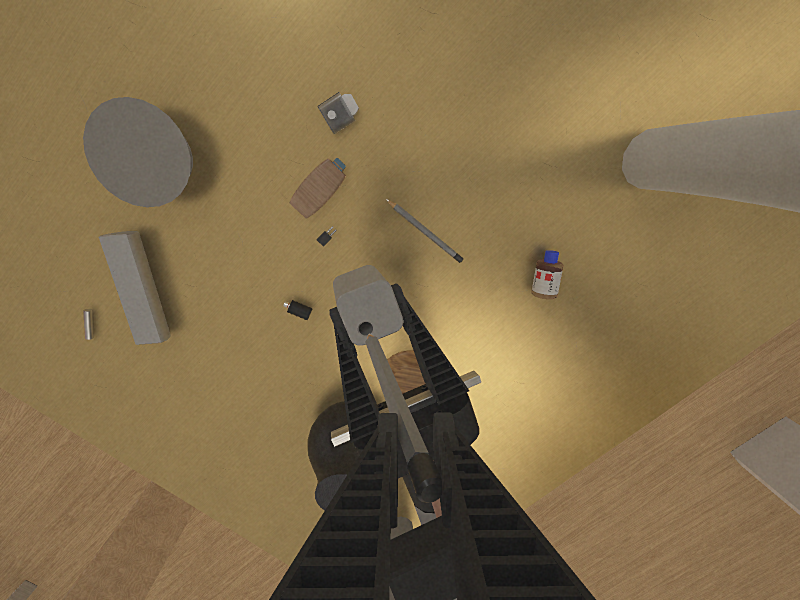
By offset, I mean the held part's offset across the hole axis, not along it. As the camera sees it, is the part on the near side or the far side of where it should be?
the near side
